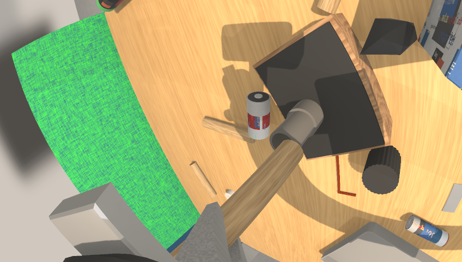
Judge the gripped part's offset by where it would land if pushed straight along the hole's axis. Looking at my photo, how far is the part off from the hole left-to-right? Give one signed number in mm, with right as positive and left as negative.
+6.9 mm

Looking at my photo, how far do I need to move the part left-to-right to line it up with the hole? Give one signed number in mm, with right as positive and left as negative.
-6.9 mm

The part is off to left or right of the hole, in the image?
Right
